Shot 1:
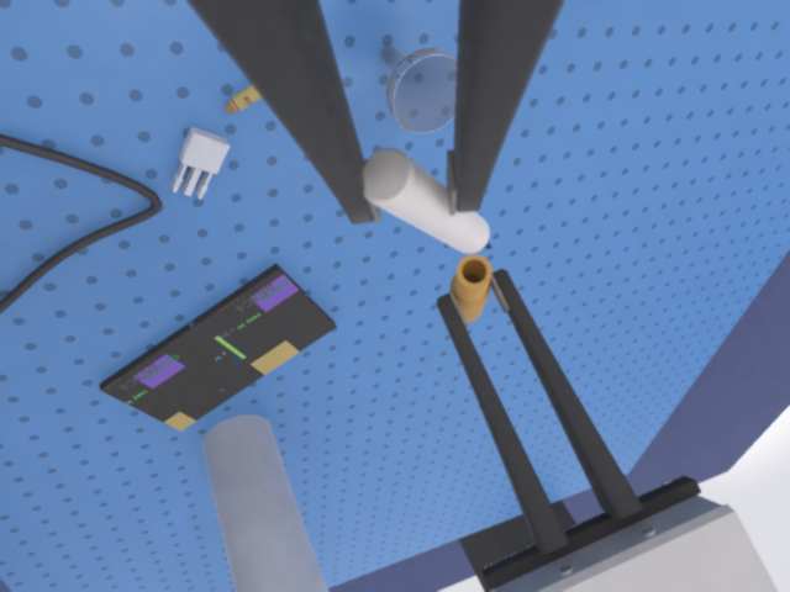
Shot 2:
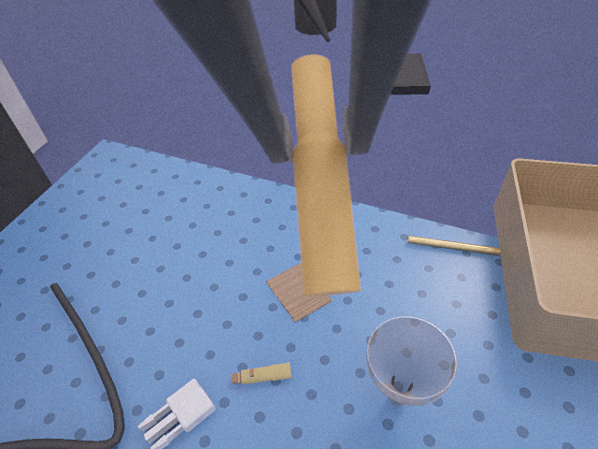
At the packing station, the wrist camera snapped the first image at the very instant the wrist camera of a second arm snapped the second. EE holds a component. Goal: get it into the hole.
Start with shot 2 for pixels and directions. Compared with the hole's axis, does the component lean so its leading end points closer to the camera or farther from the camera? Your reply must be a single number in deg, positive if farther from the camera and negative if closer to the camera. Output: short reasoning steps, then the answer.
Leading end at [328, 40]
10 mm back along its center line: [317, 20]
If it were straight, that would be at [325, 16]
The difference has a component of 0.7 px farther from the camera
At about 1.81 px/mm, that's 0.7 / 1.81 = 0.4 mm
Its back end leans asin(0.4 / 10) = 2° that way, so its leading end points closer to the camera
Answer: -2
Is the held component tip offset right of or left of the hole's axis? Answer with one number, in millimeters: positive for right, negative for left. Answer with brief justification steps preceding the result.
Leading end at [328, 40], hole at [310, 66]
Gap along the axis ≈ 11.7 mm
Pushed straight in, it lands at [331, 69]
Its miss has a component of 20.3 px right
Scale that way ≈ 2.83 px/mm
Offset = 20.3 / 2.83 = 7.2 mm
Answer: 7.2
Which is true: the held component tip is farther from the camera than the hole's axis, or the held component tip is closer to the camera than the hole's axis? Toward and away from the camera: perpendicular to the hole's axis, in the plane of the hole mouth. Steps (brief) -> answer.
Shot 2: leading end at [328, 40], hole at [310, 66]
Shot 1: leading end at [489, 247], hole at [474, 271]
Let g be the gap along the axis, d the offset away from shot 2's camera, and s the offset to the right in shot 2
s ≈ 7.2 mm
In shot 2 it looks 8.0 mm out along the axis: 0.85 g - 0.53 d + 0.01 s = 8.0
In shot 1 it looks 10.0 mm out along the axis: 0.23 g + 0.76 d + 0.61 s = 10.0
Solving: g = 11.7 mm, d = 3.8 mm
Answer: farther
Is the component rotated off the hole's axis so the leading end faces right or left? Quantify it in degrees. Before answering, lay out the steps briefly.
Leading end at [328, 40]
10 mm back along its center line: [317, 20]
If it were straight, that would be at [325, 16]
The difference has a component of 8.8 px left
At about 2.72 px/mm, that's 8.8 / 2.72 = 3.2 mm
Its back end leans asin(3.2 / 10) = 19° that way, so its leading end points right
Answer: right, 19 deg
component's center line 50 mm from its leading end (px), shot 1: [449, 220]
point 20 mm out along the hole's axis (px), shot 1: [477, 258]
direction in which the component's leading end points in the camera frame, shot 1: [0.39, 0.08, 0.92]
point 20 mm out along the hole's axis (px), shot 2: [306, 16]
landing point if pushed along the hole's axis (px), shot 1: [487, 255]
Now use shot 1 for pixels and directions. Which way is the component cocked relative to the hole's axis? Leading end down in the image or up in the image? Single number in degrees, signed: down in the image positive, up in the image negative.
-5
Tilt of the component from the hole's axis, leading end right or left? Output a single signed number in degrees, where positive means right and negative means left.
18
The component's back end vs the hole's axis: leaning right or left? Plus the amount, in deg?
left, 18 deg
